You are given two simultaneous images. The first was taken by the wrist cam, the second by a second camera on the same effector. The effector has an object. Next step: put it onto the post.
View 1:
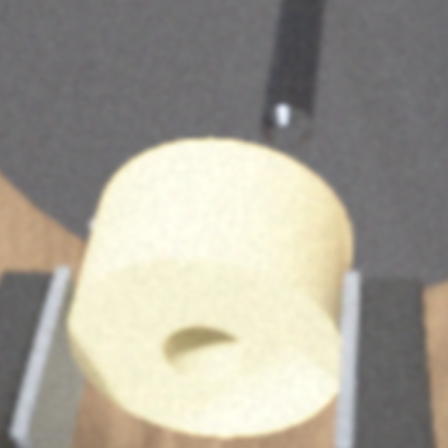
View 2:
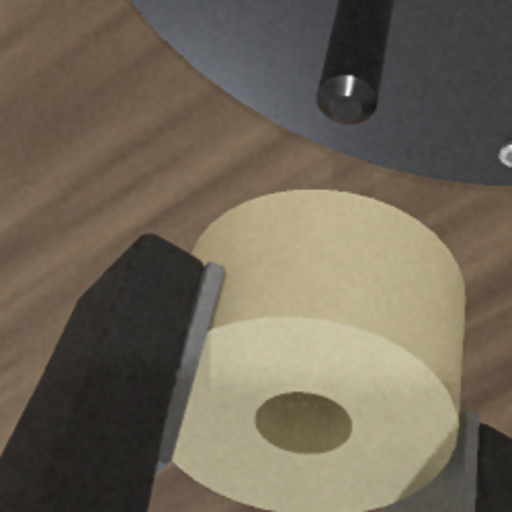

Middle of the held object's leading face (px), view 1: (224, 235)
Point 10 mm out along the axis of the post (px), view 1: (278, 189)
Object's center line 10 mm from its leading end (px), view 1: (213, 302)
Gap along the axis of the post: 22.7 mm
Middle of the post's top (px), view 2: (345, 108)
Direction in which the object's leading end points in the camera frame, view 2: [0.00, -0.62, 0.78]
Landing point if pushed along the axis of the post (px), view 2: (352, 153)
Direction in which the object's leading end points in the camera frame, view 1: [0.00, -0.62, 0.78]
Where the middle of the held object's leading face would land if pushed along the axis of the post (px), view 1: (246, 107)
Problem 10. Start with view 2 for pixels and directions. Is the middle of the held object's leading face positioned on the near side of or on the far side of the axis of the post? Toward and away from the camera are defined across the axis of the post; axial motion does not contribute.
Far side
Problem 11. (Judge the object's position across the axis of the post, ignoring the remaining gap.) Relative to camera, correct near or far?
Near
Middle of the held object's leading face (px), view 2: (327, 292)
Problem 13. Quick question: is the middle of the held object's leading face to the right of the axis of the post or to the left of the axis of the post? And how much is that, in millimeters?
1.8 mm right
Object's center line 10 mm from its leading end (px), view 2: (314, 365)
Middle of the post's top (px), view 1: (285, 136)
